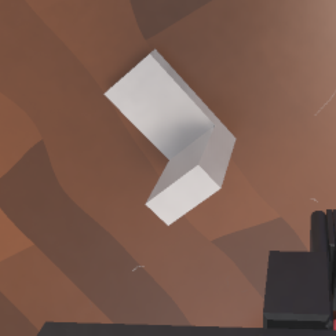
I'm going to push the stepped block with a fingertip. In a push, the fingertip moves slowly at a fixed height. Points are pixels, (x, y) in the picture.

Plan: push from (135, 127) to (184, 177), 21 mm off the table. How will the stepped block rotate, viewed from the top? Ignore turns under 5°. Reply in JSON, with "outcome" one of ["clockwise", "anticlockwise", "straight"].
{"outcome": "anticlockwise"}
